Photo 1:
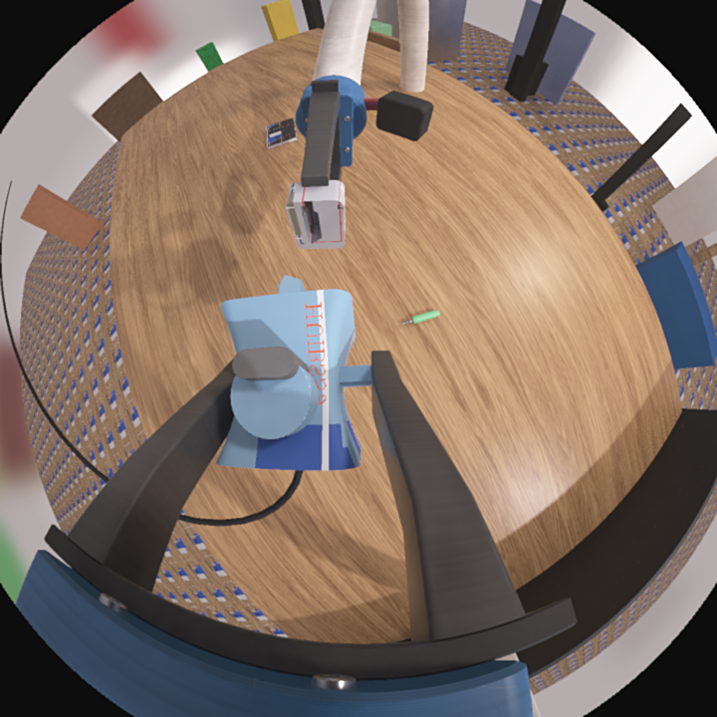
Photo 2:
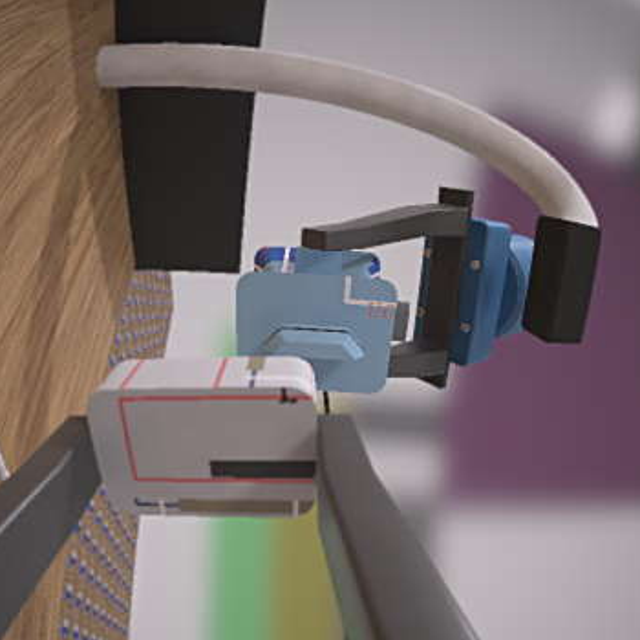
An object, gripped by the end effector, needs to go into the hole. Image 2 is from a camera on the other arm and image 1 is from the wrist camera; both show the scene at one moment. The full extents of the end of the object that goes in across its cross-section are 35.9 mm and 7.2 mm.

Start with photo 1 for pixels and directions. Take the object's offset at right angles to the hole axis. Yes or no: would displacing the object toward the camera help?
No
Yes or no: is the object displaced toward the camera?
Yes
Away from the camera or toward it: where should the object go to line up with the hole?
Away from it
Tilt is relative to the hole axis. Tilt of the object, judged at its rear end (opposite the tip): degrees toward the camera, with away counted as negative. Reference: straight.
3°
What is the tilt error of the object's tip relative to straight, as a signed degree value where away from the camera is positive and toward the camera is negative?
+3°
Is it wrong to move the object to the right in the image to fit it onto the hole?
No
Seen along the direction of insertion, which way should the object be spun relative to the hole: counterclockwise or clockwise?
It should be spun clockwise.
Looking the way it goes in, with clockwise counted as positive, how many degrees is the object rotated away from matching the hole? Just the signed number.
-3
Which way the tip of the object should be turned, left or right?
It should be turned to the right.
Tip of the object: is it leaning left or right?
Left.
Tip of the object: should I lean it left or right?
Right.
